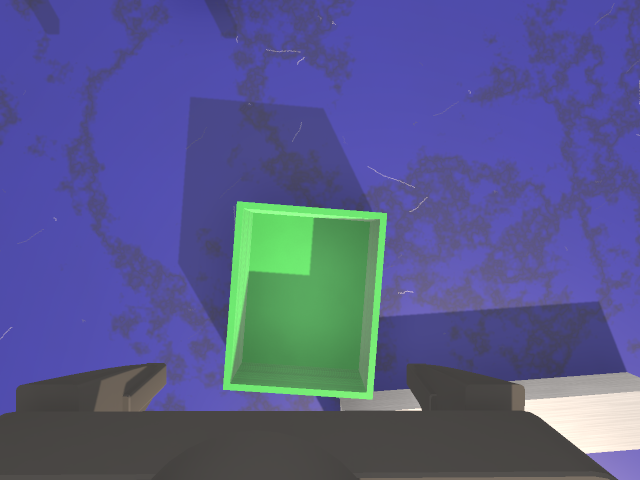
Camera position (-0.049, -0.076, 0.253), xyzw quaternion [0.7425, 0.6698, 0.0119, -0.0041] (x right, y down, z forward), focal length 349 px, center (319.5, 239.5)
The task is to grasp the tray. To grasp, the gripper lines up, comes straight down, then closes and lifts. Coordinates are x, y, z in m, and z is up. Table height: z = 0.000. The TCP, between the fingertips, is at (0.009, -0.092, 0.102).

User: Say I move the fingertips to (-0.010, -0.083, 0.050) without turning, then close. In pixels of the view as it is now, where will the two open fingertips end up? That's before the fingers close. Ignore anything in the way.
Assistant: (217, 304) and (394, 304)

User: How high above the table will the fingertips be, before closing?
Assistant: 0.050 m

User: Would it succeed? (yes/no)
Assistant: no

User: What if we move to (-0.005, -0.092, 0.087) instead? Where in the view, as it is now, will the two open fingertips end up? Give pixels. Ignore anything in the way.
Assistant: (177, 331) and (394, 331)

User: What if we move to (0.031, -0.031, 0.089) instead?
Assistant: (314, 393) and (529, 393)
